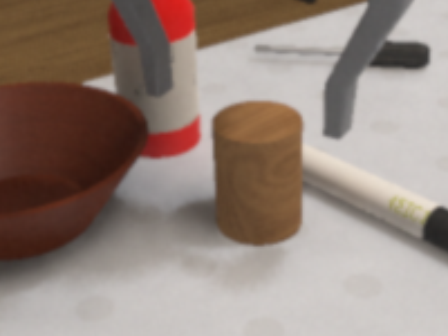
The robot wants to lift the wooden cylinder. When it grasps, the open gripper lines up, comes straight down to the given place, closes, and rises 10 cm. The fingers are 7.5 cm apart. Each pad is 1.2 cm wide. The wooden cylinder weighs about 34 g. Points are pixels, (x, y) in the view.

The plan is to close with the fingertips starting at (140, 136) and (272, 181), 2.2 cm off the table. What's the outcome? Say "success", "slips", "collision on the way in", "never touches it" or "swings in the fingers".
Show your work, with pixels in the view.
Way in: a finger hits the wooden cylinder at (293, 124).
Answer: collision on the way in
